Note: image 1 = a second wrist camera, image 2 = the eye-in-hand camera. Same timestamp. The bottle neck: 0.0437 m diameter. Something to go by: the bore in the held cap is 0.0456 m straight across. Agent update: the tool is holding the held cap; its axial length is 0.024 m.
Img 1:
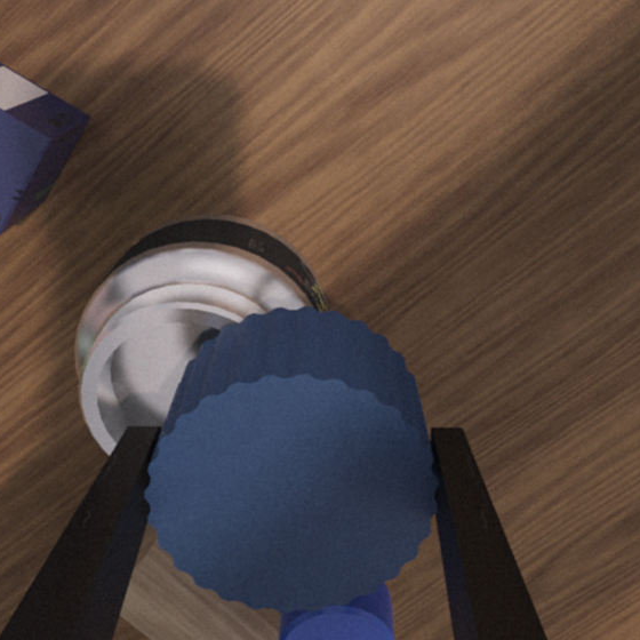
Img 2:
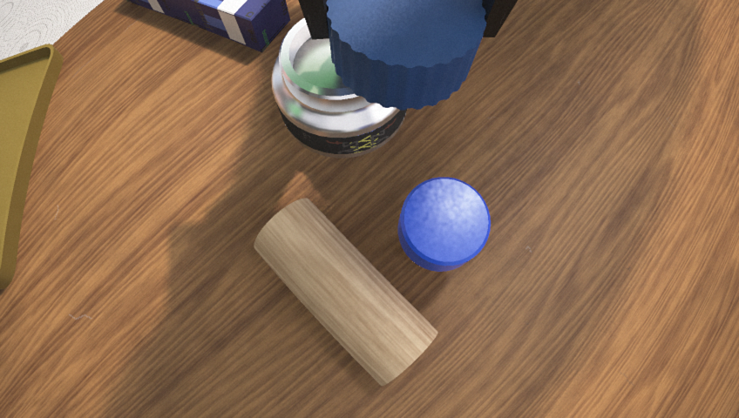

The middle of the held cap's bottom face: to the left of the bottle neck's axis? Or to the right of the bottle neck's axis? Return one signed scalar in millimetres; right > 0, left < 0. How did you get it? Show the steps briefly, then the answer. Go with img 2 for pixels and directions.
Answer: Leading end at (401, 50), bottle neck at (338, 48)
Gap along the axis ≈ 0.6 mm
Pushed straight on, it lands at (401, 51)
Its miss has a component of 63.2 px right
Scale that way ≈ 2.81 px/mm
Offset = 63.2 / 2.81 = 22.5 mm
=> 22.5

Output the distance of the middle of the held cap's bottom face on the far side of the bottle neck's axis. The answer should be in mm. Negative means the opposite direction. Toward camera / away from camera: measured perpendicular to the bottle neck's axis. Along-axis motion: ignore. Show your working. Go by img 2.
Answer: Img 2: leading end at (401, 50), bottle neck at (338, 48)
Img 1: leading end at (298, 417), bottle neck at (187, 402)
Let g be the gap along the axis, d the offset away from img 2's camera, and s the offset to the right in img 2
s ≈ 22.5 mm
In img 2 it looks -3.1 mm out along the axis: 0.64 g + 0.77 d - 0.09 s = -3.1
In img 1 it looks -3.6 mm out along the axis: 0.58 g - 0.78 d - 0.24 s = -3.6
Solving: g = 0.6 mm, d = -1.9 mm
=> -1.9

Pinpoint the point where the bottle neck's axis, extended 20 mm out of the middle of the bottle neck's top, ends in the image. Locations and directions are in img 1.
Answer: (163, 469)

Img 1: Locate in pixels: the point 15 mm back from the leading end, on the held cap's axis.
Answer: (295, 467)

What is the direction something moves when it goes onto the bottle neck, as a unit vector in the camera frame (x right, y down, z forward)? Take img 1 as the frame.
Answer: [-0.02, -0.31, 0.95]

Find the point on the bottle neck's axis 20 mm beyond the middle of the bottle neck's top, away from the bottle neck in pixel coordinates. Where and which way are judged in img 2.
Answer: (334, 9)

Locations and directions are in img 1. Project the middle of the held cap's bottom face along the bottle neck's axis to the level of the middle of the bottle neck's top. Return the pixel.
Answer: (298, 415)

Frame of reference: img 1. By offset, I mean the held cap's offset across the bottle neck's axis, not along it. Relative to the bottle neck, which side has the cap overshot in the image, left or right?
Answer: Right
